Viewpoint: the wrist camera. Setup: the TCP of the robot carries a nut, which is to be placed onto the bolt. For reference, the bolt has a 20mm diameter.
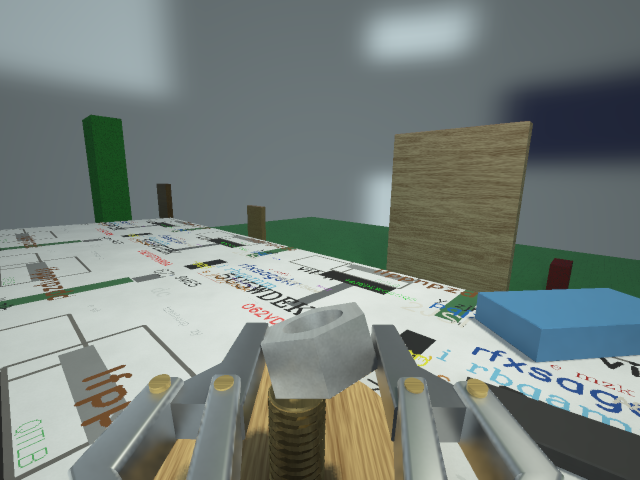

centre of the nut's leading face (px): (326, 370)
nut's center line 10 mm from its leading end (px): (318, 341)
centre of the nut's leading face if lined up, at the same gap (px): (297, 367)
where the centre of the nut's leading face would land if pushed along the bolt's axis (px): (326, 391)
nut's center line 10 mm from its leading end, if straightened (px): (327, 342)
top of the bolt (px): (297, 388)
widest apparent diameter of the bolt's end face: 54 px
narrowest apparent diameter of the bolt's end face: 37 px
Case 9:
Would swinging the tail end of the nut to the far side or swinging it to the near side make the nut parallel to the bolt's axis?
near side
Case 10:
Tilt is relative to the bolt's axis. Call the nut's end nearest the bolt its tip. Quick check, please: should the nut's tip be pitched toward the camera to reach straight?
No
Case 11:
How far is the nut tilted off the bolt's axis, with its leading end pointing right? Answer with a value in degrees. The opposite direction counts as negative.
16
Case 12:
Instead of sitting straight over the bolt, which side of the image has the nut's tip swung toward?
Right
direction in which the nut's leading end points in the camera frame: [0.27, 0.96, 0.00]
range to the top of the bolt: 11.3 cm
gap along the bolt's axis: 7.9 mm
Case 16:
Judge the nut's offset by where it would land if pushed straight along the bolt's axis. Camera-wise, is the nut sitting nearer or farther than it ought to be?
nearer
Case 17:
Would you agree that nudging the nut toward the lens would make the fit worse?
Yes
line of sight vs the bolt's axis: 52°
